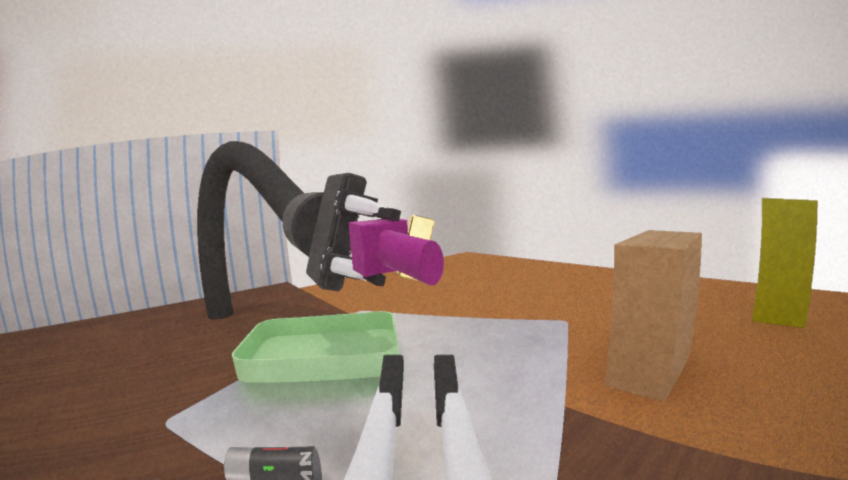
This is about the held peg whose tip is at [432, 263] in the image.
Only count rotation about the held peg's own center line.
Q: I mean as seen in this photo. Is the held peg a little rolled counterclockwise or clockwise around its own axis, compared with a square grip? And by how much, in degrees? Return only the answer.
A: 19° counterclockwise

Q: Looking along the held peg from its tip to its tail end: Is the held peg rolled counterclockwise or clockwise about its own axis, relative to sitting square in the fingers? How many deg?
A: 19° counterclockwise

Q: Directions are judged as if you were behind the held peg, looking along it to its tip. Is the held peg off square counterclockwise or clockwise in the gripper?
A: clockwise

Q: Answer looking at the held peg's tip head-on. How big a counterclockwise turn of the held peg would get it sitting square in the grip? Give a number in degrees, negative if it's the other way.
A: -19
